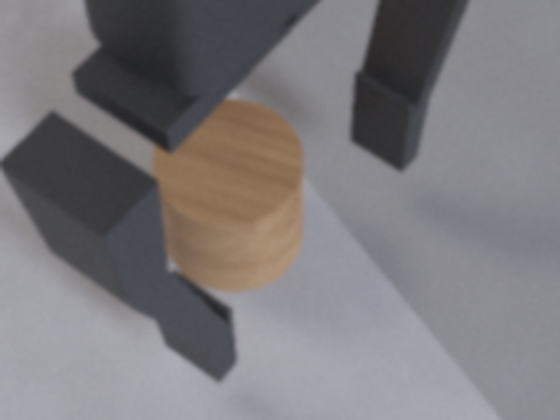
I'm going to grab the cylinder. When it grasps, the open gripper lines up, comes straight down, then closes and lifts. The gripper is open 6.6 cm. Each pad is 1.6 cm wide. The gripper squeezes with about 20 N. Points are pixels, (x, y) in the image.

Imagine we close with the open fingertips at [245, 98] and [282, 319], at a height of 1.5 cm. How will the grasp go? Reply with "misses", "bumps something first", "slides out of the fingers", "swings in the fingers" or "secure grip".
secure grip
